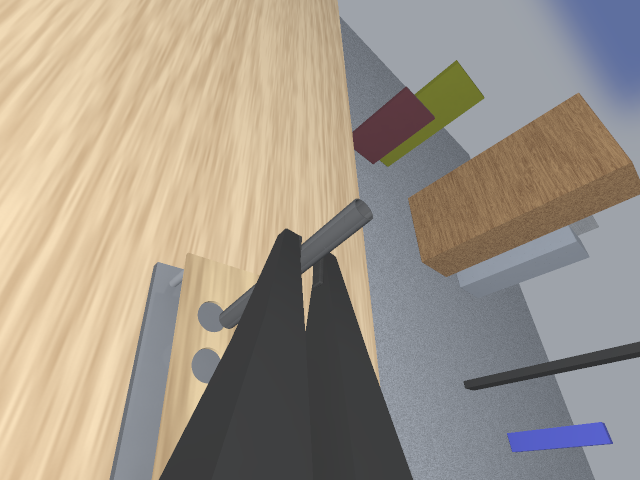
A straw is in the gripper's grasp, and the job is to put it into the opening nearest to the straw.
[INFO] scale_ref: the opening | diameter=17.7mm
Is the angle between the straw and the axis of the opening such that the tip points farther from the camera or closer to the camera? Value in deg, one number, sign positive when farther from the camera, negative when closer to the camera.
-3

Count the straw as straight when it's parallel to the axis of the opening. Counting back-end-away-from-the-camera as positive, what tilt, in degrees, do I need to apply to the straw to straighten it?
-3 degrees

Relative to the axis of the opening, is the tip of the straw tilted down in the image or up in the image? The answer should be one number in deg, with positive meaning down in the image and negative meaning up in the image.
+6

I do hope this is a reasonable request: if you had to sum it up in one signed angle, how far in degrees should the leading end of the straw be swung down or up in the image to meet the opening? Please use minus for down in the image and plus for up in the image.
+6°

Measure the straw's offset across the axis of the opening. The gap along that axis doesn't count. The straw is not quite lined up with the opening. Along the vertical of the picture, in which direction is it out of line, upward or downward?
Downward

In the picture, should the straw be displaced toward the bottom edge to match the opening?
No
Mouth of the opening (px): (213, 316)
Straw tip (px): (227, 319)
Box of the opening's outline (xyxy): [197, 300, 227, 332]
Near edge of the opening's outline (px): (200, 323)
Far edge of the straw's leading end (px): (234, 315)
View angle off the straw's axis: 38°

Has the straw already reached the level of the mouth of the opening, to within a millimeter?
No
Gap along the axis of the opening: 11.7 mm
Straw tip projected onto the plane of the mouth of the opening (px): (216, 326)
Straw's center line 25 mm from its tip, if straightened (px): (254, 303)
